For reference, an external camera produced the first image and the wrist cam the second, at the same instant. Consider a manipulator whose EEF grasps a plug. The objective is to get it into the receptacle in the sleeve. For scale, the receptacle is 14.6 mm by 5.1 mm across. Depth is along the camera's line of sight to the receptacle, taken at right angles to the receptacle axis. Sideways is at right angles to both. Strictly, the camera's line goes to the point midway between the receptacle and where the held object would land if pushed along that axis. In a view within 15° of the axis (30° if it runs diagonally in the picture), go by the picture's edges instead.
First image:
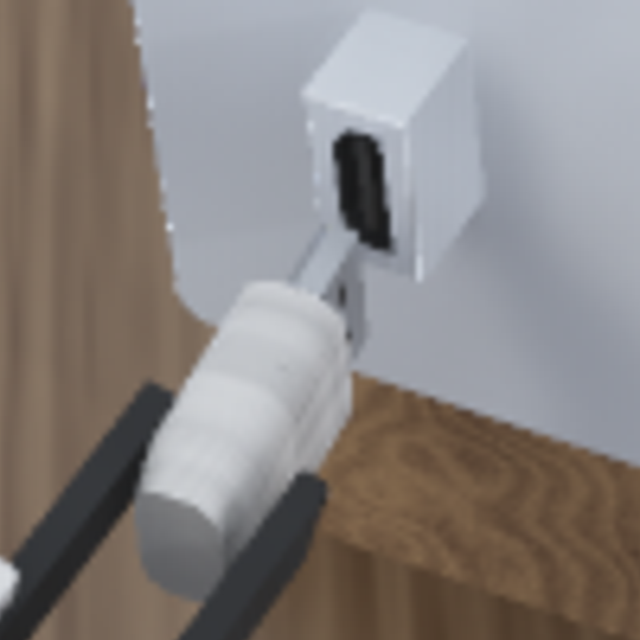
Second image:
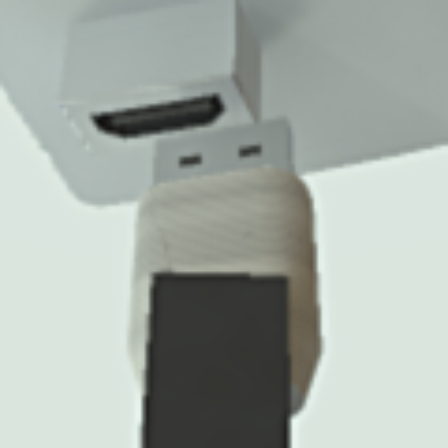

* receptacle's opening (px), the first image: (362, 189)
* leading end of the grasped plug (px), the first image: (341, 277)
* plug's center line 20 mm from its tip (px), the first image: (247, 436)
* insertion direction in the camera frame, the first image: [0.42, -0.65, 0.63]
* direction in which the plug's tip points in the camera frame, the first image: [0.35, -0.70, 0.63]
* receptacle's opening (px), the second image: (160, 118)
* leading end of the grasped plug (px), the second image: (225, 140)
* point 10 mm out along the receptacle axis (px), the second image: (155, 190)
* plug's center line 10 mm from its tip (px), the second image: (225, 211)
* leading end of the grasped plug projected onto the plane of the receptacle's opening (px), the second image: (226, 110)
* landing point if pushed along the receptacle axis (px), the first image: (364, 246)
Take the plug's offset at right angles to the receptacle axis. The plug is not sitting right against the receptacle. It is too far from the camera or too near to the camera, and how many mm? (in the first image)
Too far from the camera, by 6.6 mm.
